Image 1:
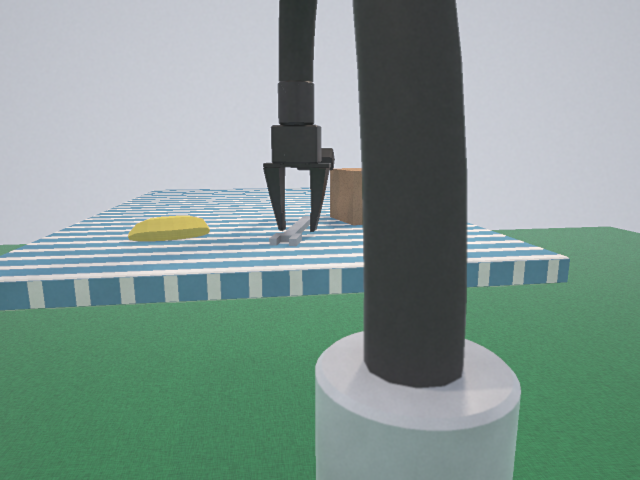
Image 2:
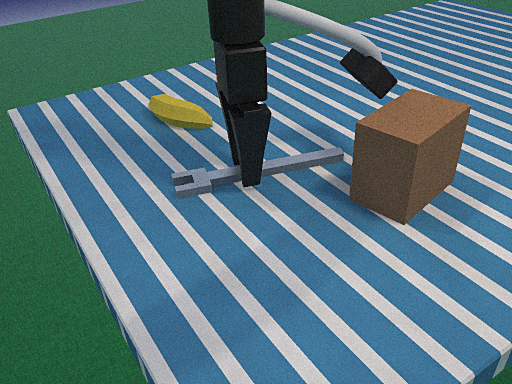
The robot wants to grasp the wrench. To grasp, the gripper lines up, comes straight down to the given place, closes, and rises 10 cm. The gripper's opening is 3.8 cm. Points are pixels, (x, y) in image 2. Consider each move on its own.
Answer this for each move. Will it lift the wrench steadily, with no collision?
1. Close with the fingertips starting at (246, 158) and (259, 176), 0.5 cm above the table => Yes
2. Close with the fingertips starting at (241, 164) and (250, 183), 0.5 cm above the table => Yes
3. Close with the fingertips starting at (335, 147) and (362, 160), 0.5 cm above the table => No
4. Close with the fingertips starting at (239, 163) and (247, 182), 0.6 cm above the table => Yes
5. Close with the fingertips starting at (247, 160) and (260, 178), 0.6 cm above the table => Yes
